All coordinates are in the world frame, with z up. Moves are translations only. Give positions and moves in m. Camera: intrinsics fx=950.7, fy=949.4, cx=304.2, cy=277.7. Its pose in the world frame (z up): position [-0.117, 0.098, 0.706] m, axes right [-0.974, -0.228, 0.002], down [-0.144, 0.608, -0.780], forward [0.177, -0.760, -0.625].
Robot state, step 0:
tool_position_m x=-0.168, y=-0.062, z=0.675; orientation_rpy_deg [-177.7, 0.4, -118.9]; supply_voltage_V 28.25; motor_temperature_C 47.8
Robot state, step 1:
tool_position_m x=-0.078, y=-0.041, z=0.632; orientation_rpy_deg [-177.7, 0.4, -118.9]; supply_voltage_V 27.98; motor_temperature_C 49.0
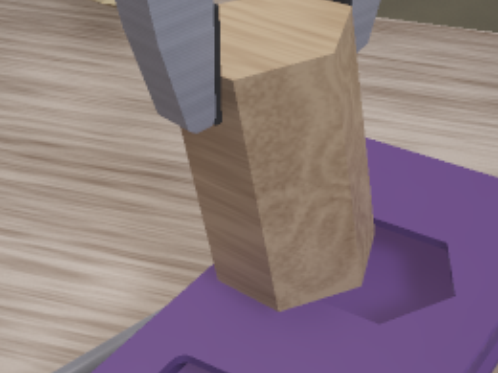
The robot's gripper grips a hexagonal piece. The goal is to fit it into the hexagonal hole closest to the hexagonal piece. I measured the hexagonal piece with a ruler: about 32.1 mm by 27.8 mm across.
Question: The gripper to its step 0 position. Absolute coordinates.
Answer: x=-0.168, y=-0.062, z=0.675
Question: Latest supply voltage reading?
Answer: 27.98 V
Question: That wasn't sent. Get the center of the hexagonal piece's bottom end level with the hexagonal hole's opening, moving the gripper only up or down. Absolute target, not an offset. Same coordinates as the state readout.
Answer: x=-0.078, y=-0.041, z=0.627
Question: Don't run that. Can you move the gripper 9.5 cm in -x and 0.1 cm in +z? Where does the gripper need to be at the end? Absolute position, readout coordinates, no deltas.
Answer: x=-0.173, y=-0.041, z=0.633
